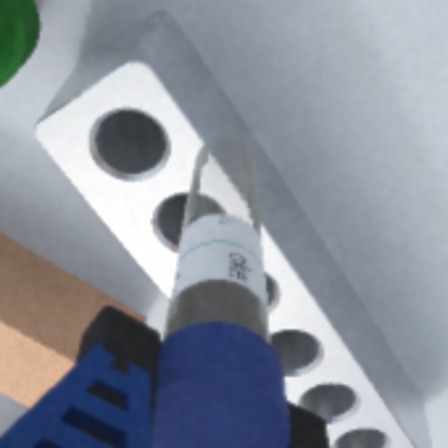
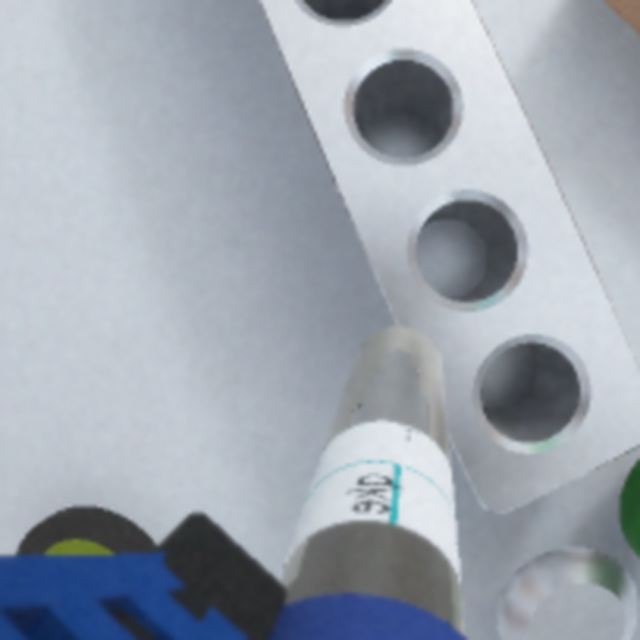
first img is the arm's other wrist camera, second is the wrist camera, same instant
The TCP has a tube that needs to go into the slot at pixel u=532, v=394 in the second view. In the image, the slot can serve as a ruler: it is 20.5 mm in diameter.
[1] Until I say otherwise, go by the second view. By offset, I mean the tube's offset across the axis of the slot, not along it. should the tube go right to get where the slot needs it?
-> yes
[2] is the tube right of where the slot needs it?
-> no
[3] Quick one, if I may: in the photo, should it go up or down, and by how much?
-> Down, 6.1 mm
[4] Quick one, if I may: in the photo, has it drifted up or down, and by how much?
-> Up, 6.1 mm
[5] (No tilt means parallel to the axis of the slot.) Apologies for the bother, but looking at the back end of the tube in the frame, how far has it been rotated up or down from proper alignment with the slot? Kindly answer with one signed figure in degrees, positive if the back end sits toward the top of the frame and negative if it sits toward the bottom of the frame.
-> -10°
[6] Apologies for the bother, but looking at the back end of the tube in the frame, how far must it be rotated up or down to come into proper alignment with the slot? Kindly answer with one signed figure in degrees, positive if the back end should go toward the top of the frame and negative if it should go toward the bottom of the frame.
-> +10°
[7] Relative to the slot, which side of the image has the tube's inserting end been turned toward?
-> Right
